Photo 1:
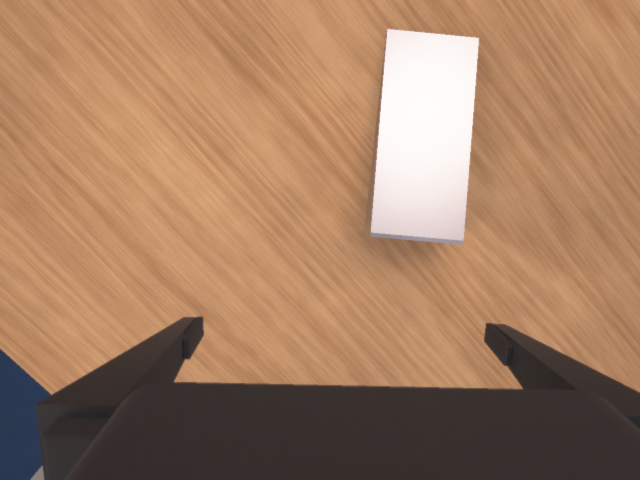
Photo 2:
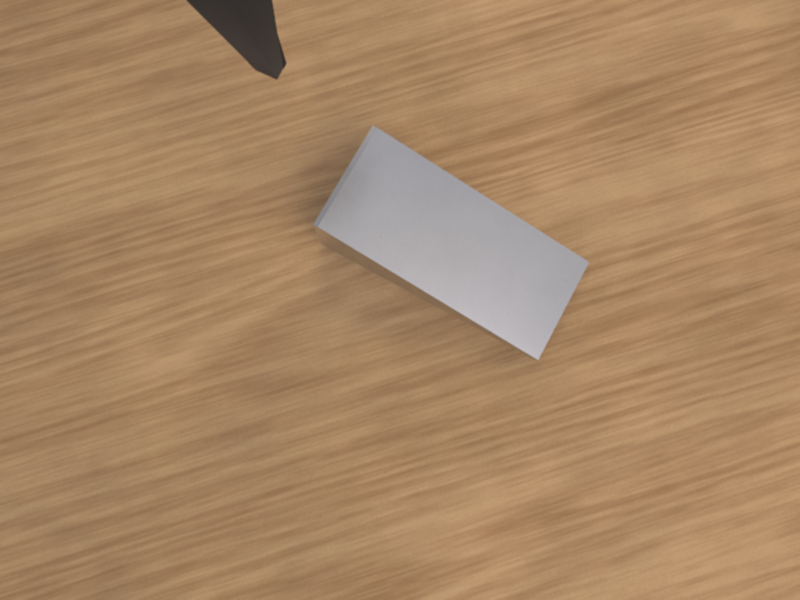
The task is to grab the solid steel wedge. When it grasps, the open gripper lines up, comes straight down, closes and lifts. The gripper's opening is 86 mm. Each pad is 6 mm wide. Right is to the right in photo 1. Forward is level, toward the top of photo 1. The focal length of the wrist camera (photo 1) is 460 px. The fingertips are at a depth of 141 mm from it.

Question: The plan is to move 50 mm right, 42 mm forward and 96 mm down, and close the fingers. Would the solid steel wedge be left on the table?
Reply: No

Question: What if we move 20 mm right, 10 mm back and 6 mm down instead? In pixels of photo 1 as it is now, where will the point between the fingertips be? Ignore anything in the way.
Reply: (404, 349)

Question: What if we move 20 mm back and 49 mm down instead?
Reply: (337, 327)
